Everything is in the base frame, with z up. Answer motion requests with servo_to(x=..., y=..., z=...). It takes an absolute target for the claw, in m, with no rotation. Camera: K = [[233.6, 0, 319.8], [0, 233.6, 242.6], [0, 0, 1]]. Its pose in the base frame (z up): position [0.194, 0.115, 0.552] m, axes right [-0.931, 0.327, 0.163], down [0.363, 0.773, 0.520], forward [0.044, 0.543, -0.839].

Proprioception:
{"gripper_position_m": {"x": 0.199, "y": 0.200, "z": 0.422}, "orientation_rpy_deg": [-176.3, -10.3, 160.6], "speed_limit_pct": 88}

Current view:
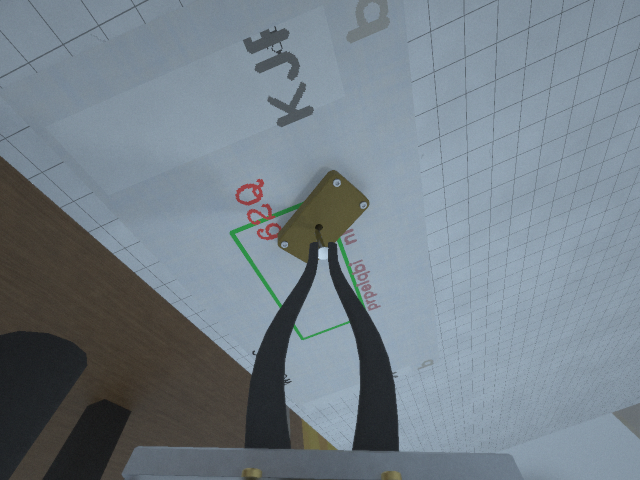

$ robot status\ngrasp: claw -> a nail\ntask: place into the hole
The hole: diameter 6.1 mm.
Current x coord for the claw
0.199 m
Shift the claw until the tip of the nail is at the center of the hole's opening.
servo_to(x=0.197, y=0.201, z=0.421)
